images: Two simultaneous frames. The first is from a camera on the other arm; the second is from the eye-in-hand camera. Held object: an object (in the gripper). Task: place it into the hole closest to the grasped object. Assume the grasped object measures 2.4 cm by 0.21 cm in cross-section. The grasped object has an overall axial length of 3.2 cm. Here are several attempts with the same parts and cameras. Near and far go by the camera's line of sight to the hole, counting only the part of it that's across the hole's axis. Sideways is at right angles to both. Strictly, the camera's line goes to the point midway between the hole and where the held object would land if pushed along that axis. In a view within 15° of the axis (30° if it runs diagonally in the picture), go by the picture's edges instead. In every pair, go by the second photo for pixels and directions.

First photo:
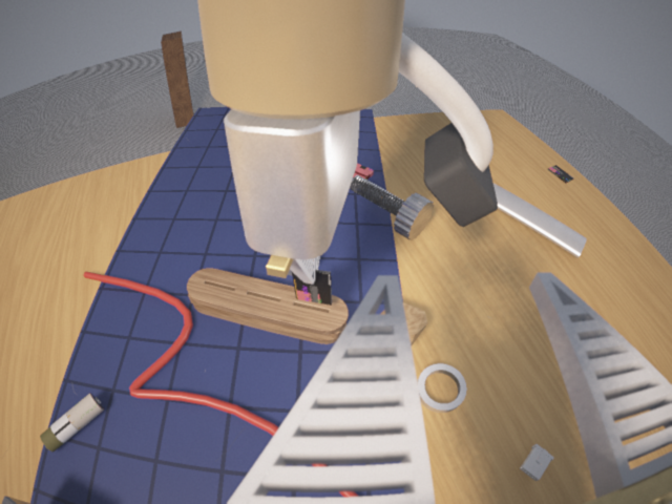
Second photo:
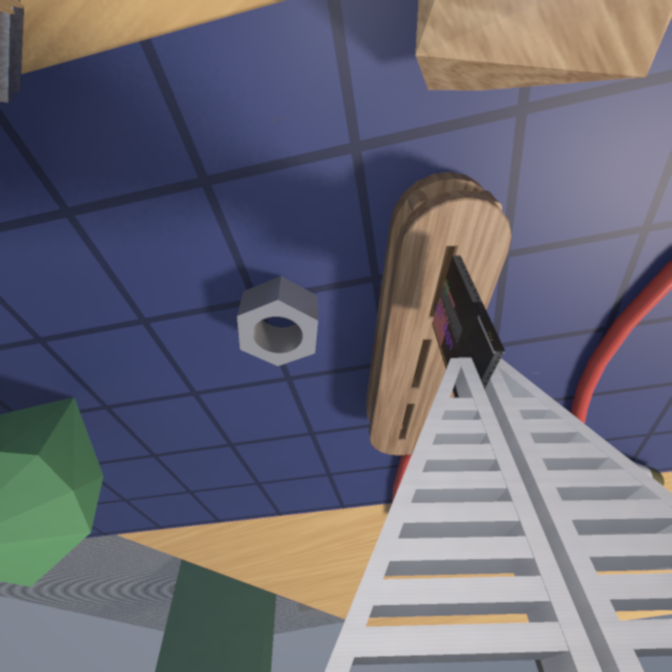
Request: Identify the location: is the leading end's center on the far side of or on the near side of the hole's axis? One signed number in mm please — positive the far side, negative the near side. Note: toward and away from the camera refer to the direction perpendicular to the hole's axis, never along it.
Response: -2.1
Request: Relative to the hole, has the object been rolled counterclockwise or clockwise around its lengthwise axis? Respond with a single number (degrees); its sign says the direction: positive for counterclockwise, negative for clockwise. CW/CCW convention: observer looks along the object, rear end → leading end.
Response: 0
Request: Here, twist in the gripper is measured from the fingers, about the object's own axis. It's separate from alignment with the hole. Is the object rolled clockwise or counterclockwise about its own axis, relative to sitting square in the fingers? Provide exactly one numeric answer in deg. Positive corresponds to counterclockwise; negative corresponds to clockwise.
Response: 0
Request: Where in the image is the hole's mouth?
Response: x=441, y=285
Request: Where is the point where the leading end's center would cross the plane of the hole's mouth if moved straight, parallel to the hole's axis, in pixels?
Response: x=439, y=279

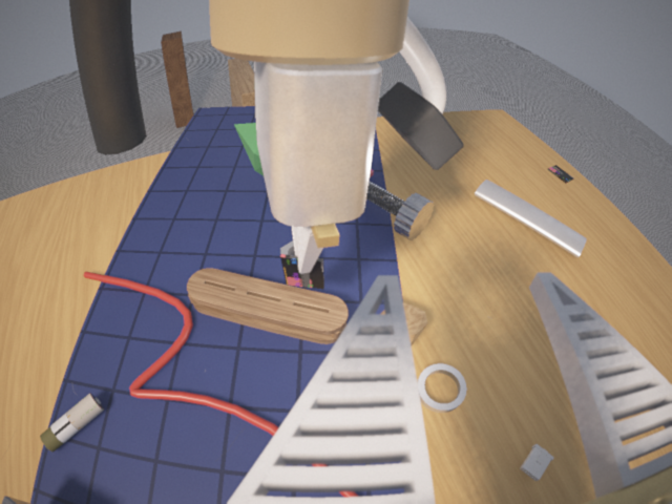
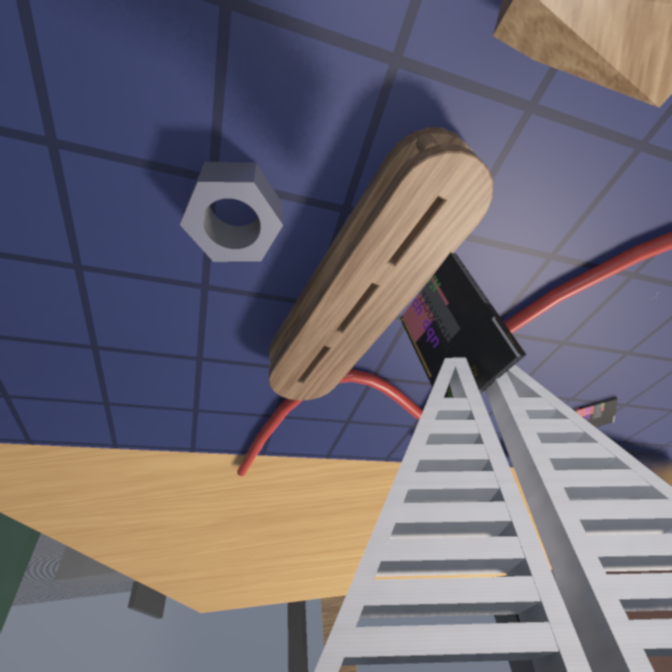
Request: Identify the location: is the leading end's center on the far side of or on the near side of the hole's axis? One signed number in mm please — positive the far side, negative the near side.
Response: 1.9
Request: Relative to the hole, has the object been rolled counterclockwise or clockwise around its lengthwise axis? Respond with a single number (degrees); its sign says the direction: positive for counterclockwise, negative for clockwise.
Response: 6
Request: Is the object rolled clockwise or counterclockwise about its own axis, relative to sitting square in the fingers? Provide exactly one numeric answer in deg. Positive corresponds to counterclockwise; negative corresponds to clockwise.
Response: -23
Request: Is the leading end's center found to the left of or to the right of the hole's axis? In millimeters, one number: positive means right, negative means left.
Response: -3.2
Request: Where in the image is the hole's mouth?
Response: x=414, y=233
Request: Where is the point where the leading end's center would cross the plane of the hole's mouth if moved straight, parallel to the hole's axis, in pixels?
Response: x=407, y=242
